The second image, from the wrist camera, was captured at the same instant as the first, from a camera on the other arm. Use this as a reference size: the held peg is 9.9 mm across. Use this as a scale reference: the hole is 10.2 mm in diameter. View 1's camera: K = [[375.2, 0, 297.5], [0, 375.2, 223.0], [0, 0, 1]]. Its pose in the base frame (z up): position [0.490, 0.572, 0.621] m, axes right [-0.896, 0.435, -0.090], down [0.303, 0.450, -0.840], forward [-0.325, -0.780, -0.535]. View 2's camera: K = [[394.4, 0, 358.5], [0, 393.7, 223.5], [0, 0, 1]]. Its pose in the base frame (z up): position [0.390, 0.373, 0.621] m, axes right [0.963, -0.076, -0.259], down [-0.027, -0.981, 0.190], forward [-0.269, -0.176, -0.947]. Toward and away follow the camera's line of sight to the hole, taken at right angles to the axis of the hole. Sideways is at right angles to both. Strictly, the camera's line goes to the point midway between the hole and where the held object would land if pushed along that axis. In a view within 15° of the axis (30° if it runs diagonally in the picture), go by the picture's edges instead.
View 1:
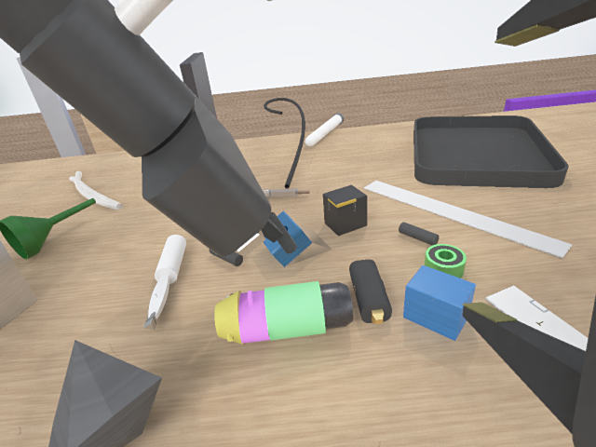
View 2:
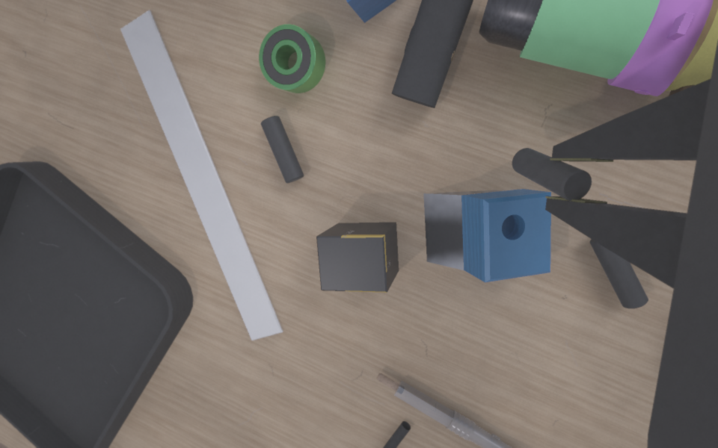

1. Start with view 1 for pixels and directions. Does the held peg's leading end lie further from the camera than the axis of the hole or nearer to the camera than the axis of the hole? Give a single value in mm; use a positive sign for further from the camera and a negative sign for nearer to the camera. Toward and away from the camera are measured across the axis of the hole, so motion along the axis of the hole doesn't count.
-26
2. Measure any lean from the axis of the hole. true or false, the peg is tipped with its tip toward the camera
true
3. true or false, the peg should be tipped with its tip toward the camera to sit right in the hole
false
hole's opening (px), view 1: [282, 230]
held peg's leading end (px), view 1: [291, 249]
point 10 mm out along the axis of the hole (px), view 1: [275, 223]
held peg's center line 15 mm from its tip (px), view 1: [281, 234]
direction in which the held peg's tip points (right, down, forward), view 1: [0.51, 0.76, 0.42]
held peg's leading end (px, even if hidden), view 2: [523, 160]
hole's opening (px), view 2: [513, 227]
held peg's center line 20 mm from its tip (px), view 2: [554, 175]
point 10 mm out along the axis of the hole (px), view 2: [529, 231]
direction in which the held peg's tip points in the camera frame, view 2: [-0.13, -0.39, 0.91]
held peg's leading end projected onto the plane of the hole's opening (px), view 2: [521, 160]
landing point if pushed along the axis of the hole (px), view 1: [292, 250]
